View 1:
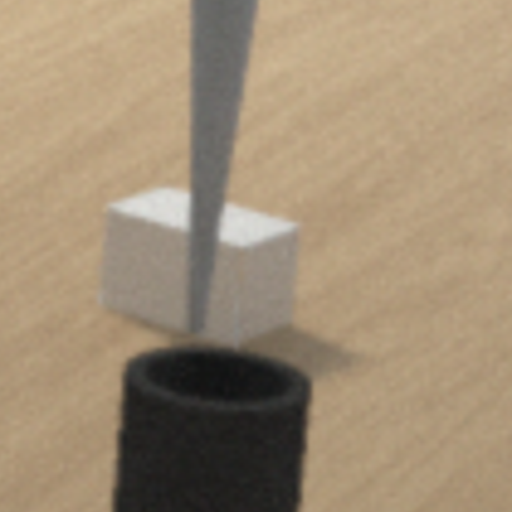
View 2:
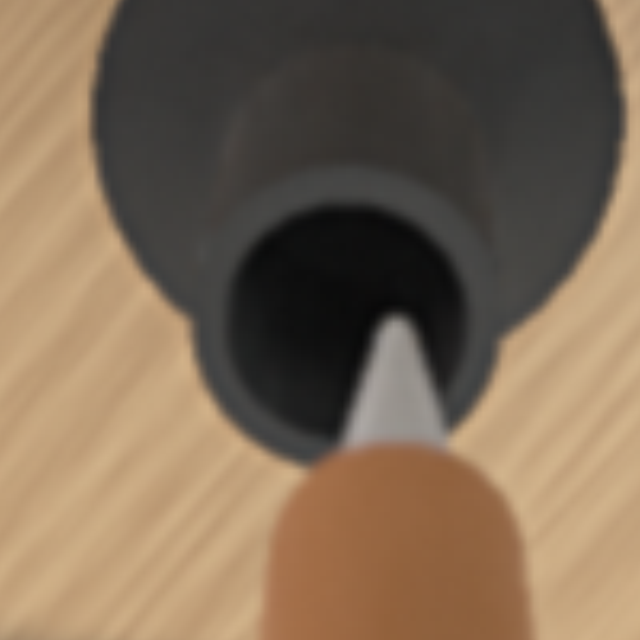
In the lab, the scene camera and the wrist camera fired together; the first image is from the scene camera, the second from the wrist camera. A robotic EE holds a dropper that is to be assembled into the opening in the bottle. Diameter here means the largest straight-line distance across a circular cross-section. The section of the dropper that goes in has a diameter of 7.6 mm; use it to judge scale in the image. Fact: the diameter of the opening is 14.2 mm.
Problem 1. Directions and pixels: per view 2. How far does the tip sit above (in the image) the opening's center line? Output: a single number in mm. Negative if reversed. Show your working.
Tip at [396, 332], opening at [346, 322]
Gap along the axis ≈ 5.1 mm
Pushed straight in, it lands at [396, 311]
Its miss has a component of 10.9 px toward the top of the picture
Scale that way ≈ 17.04 px/mm
Offset = 10.9 / 17.04 = 0.6 mm
Answer: +0.6
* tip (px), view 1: [195, 330]
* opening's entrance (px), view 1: [217, 377]
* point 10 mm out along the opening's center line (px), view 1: [226, 279]
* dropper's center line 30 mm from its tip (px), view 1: [222, 30]
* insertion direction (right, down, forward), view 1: [-0.06, 0.97, 0.22]
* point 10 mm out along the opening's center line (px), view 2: [343, 365]
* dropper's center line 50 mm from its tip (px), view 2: [396, 613]
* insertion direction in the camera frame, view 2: [0.00, -0.28, 0.96]
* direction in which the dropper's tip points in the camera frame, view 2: [0.00, -0.28, 0.96]
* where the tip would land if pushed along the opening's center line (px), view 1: [191, 380]
